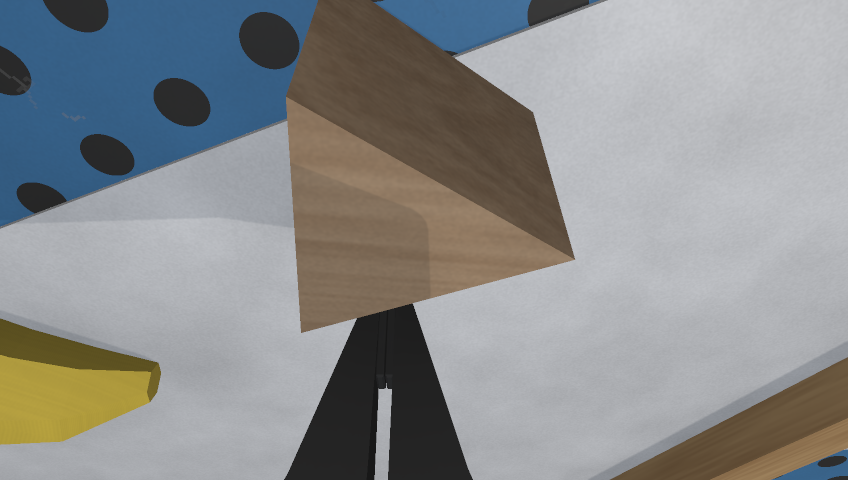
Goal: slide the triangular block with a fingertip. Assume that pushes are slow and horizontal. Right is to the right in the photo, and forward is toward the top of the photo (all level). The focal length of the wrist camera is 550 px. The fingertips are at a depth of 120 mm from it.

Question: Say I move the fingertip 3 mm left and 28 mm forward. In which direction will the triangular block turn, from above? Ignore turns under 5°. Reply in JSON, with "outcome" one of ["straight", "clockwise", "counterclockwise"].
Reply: {"outcome": "clockwise"}

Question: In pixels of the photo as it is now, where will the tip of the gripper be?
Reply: (365, 211)

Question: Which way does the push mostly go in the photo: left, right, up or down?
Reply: up

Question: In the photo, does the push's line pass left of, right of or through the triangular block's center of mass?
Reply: Left of it
